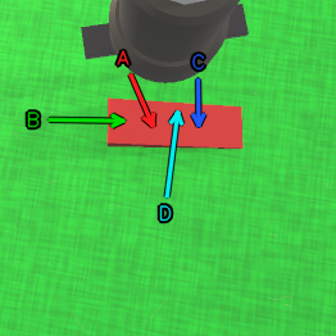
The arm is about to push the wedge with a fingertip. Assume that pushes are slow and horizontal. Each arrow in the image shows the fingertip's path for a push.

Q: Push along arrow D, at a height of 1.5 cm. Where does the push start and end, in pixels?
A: From (167, 196) to (177, 112)

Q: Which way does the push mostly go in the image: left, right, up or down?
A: up

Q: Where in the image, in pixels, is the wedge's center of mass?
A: (157, 124)

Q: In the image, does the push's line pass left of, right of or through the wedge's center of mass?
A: Right of it

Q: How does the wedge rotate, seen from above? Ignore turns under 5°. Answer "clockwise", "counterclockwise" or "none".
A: counterclockwise
